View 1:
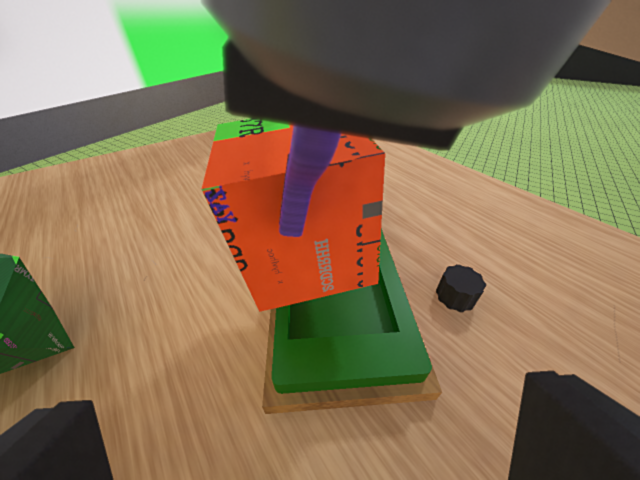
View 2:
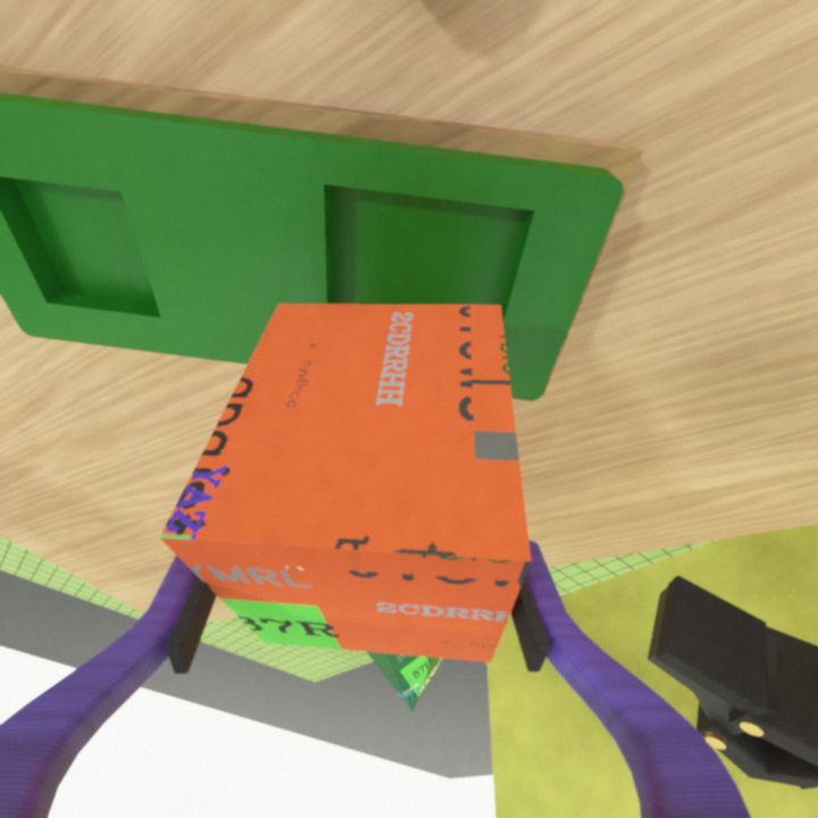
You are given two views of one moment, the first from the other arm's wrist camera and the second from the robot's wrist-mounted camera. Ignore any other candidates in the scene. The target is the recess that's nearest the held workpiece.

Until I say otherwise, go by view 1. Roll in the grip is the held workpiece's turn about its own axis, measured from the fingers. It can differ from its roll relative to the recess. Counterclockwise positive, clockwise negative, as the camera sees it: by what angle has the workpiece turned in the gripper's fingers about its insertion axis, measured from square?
8°
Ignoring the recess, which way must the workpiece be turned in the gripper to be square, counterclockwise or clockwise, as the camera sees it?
It must be turned clockwise in the gripper.
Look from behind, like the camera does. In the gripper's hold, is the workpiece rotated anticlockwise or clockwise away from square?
It's rotated anticlockwise by 8 degrees.
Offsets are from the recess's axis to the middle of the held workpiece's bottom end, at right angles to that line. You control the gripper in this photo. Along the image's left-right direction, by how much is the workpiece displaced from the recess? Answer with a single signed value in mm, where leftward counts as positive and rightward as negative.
+15.6 mm
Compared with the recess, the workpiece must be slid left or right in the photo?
Right
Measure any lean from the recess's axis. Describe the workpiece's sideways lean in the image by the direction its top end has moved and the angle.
Left, 6°
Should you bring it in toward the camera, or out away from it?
In toward the camera
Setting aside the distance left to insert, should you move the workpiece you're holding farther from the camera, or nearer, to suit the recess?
Nearer
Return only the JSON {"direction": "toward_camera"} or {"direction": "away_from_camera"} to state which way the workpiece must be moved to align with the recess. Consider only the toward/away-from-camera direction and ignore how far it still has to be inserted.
{"direction": "toward_camera"}
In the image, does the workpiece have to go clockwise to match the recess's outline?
Yes.
